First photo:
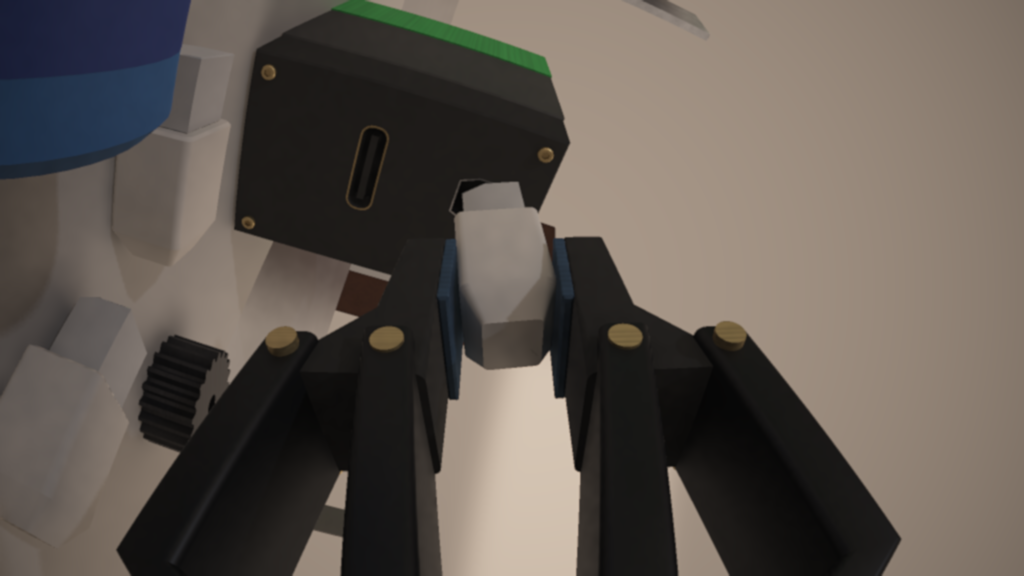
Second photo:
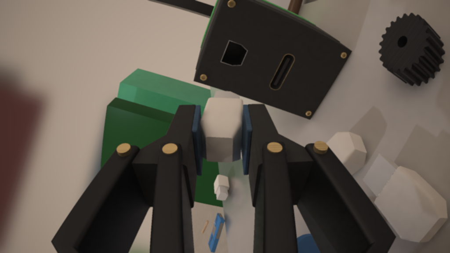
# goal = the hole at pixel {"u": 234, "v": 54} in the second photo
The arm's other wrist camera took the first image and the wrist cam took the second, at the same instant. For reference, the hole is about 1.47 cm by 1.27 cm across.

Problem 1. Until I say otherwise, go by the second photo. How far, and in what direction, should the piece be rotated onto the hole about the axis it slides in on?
21 degrees clockwise
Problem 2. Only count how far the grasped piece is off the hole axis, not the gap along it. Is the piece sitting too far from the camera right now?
Yes
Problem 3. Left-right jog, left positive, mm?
-6.8 mm
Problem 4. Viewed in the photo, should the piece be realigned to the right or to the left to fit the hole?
Right
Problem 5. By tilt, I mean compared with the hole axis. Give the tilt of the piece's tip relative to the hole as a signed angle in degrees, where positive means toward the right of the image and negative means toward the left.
+5°
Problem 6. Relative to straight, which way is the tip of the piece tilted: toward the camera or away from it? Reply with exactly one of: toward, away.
away
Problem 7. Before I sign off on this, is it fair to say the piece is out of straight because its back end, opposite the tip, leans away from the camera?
No
